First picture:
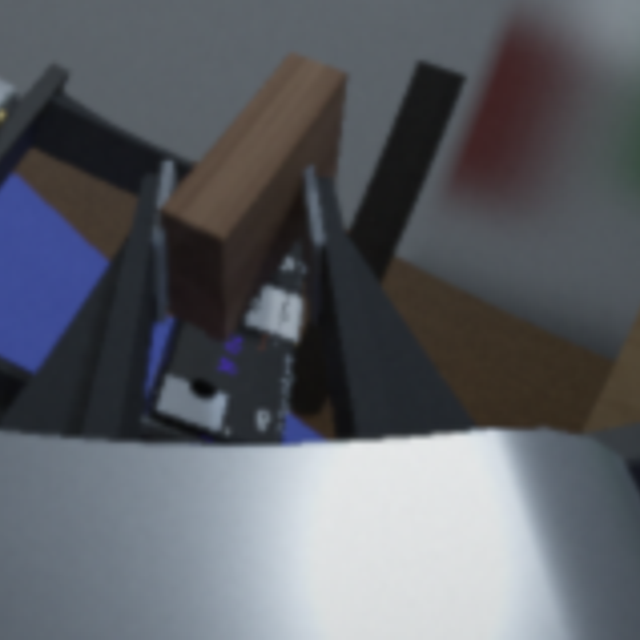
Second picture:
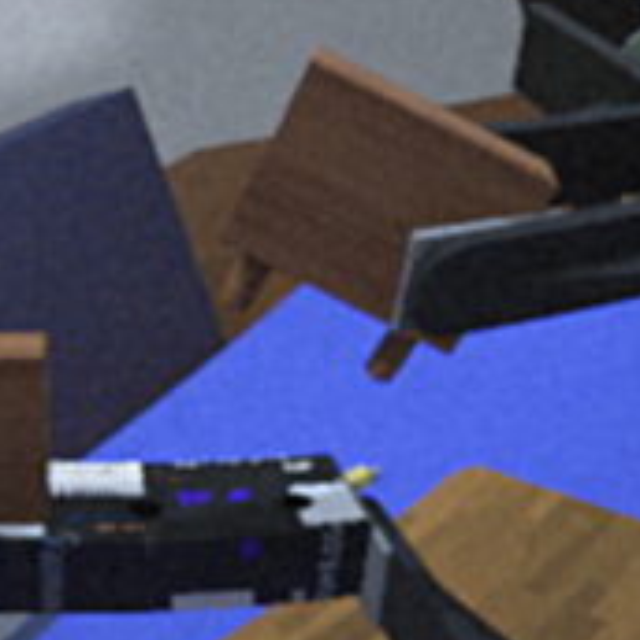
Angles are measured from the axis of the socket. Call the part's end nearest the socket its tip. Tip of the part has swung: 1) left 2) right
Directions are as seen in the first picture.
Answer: 2
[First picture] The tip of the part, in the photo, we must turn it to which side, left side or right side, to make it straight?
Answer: left
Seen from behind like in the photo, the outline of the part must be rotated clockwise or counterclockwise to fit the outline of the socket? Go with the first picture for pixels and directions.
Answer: counterclockwise
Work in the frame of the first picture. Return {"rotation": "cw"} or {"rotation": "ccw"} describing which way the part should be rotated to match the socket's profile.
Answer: {"rotation": "ccw"}
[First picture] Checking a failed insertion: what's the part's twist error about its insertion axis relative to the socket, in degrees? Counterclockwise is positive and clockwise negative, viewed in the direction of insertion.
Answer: -19°
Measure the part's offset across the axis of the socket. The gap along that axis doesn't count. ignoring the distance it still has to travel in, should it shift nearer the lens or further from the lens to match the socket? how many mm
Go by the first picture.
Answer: further from the lens, 11.7 mm
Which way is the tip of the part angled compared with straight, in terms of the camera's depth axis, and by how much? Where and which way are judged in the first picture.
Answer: Away from the camera, 24°
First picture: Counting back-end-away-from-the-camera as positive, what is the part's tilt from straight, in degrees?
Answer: -24 degrees
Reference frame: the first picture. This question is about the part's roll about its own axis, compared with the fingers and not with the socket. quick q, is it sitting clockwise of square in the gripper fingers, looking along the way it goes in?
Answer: yes
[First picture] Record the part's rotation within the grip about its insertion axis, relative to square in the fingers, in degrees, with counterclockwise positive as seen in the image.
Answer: -30°
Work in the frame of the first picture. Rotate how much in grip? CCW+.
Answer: +30°
